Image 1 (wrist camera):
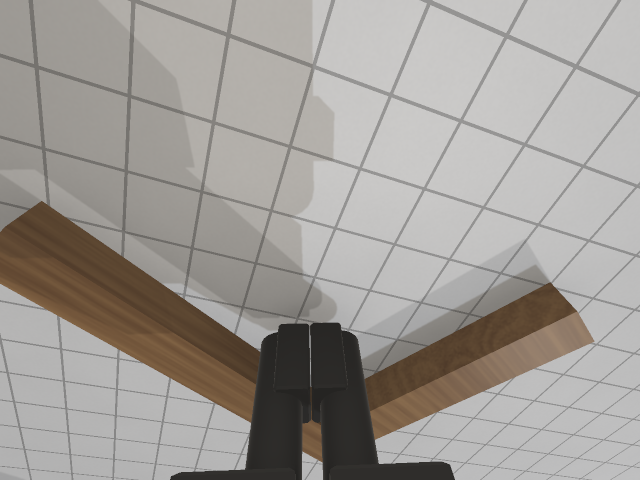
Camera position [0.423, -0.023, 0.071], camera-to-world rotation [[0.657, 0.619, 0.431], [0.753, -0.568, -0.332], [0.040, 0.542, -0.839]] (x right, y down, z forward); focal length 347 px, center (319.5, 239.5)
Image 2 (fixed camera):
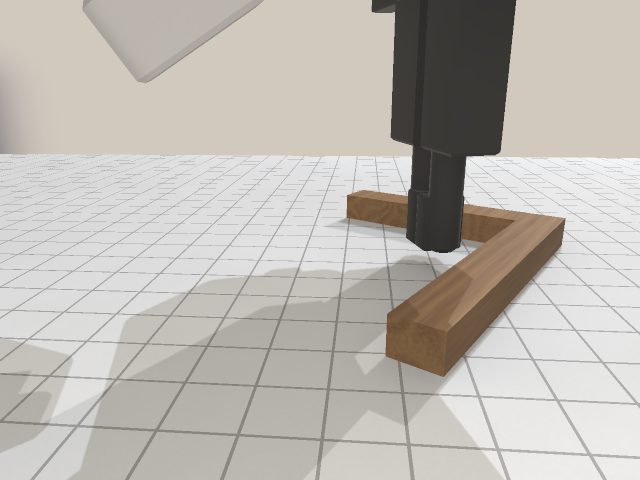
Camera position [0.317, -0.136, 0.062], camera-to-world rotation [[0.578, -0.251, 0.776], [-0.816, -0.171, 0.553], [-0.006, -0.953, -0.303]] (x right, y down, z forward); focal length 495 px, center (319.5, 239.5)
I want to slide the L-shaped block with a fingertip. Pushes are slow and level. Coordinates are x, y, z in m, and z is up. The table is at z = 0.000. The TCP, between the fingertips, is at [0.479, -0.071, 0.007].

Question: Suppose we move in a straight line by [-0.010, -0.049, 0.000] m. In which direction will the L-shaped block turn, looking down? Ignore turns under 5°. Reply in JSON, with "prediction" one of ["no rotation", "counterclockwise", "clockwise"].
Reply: {"prediction": "counterclockwise"}
